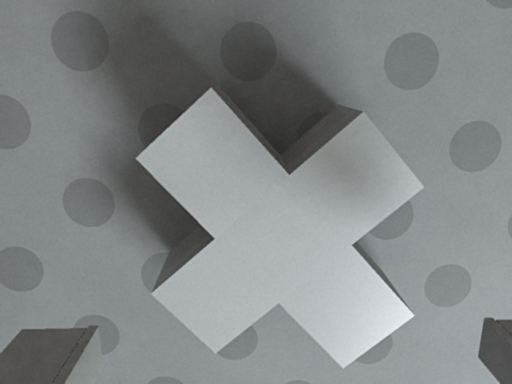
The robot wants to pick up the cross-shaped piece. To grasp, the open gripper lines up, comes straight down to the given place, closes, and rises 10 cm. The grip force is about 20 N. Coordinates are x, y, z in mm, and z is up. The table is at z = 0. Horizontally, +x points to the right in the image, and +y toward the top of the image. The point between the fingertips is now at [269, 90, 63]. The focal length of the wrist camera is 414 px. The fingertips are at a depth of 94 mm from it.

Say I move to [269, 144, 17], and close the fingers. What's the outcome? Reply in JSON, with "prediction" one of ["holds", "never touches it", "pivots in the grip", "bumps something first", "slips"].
{"prediction": "slips"}

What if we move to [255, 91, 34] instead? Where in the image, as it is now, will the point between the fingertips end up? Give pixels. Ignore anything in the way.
[234, 279]

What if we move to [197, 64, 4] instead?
[82, 306]

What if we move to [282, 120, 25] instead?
[322, 171]

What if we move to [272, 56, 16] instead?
[282, 342]

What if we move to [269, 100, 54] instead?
[289, 281]

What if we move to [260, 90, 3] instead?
[250, 240]

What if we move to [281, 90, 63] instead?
[344, 340]
